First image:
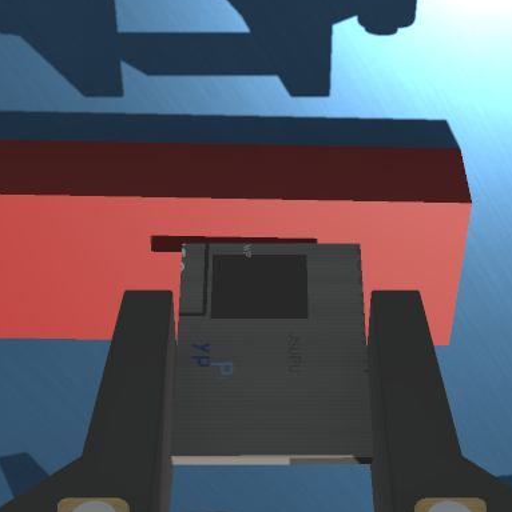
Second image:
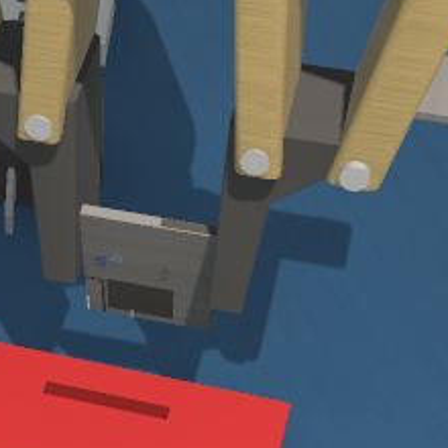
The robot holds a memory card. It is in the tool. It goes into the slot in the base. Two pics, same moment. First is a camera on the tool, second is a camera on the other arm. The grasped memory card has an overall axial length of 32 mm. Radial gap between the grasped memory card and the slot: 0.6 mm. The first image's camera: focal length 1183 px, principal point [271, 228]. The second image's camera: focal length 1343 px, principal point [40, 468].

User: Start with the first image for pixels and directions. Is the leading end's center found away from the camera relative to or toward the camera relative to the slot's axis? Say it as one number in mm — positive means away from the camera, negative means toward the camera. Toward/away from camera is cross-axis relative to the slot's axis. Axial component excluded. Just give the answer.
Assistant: -11.4
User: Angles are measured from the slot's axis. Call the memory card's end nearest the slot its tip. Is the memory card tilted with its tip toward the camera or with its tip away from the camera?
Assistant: It's tilted 12.9° with its tip toward the camera.
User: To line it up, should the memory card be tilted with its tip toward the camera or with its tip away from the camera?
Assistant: Tilt it 12.9° with its tip away from the camera.
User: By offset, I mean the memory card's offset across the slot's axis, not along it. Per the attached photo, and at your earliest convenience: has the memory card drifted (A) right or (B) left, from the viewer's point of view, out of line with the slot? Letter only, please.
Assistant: A
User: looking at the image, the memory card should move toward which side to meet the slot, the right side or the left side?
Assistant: the left side
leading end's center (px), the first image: [271, 247]
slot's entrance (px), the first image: [233, 245]
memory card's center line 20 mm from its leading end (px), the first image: [271, 374]
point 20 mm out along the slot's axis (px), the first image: [230, 337]
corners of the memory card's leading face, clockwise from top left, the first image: [182, 242], [360, 242], [359, 251], [183, 252]
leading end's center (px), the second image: [149, 315]
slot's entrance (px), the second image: [106, 400]
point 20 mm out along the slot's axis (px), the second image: [107, 331]
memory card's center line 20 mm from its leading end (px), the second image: [149, 258]
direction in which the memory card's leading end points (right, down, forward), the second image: [0.08, 0.40, 0.91]
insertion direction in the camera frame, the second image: [0.02, 0.59, 0.80]
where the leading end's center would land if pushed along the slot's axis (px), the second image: [146, 363]
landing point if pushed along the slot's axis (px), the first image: [271, 185]
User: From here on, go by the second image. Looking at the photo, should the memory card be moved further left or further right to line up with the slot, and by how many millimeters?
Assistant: Further left, 7.7 mm
